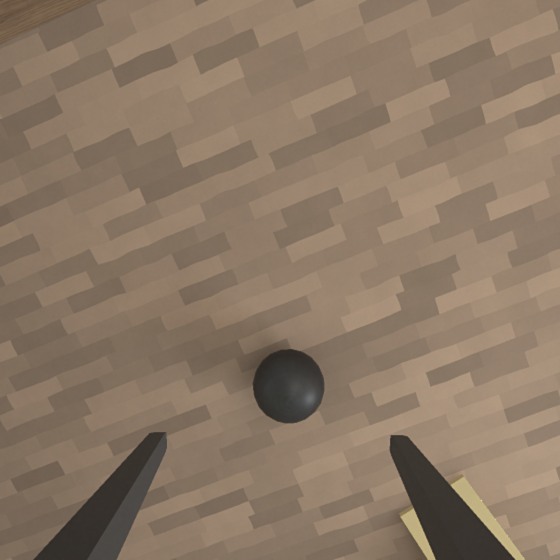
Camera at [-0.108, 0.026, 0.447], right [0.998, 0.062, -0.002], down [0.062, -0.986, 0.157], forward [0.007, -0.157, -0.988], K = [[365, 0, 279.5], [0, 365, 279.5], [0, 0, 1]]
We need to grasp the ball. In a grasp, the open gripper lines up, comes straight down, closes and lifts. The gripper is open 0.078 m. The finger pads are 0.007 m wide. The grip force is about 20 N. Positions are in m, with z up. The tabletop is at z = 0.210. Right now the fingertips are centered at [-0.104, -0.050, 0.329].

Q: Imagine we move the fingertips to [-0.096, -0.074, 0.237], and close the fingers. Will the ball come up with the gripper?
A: Yes

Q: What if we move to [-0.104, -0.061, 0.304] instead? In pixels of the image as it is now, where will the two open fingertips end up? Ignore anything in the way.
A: [185, 428] and [369, 430]

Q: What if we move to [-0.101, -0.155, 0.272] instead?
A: [200, 554] and [342, 555]

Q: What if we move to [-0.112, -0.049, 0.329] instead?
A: [144, 435] and [367, 438]

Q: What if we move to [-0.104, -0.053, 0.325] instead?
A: [170, 440] and [385, 442]

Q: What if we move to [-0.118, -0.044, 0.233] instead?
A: [192, 337] and [320, 338]

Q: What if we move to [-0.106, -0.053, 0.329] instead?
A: [160, 447] and [382, 450]

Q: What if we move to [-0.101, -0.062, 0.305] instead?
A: [191, 433] and [377, 435]

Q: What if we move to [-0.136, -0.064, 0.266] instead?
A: [141, 390] and [289, 392]
